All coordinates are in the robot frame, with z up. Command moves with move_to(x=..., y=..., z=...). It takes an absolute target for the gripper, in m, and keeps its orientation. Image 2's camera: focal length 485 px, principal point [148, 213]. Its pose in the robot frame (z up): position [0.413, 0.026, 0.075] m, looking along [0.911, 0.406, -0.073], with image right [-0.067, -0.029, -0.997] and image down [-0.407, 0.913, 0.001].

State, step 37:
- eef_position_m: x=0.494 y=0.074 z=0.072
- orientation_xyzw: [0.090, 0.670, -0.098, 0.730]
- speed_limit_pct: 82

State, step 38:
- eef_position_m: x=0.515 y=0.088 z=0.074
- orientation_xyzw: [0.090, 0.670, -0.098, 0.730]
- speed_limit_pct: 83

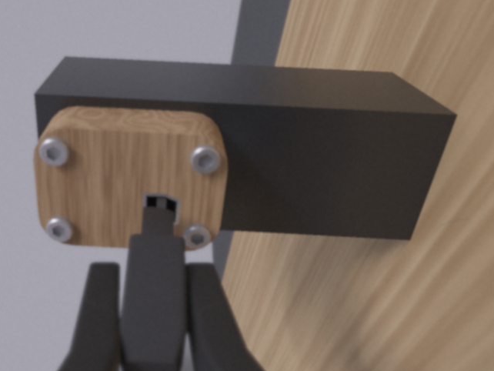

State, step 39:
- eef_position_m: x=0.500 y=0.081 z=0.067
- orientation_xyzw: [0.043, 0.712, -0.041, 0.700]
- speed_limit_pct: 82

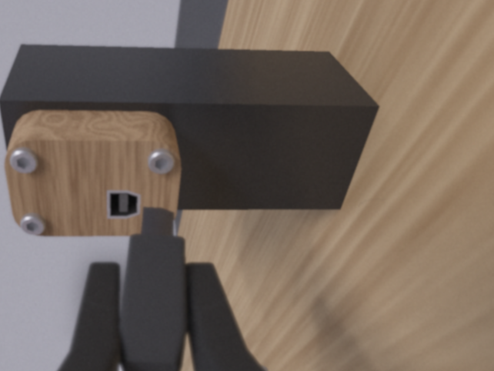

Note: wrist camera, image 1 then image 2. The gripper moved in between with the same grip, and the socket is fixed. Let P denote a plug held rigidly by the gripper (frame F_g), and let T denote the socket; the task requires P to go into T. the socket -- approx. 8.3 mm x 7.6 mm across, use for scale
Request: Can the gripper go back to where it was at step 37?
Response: move_to(x=0.494, y=0.074, z=0.072)
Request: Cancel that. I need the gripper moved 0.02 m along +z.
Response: move_to(x=0.500, y=0.081, z=0.087)
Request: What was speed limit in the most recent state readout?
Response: 82%
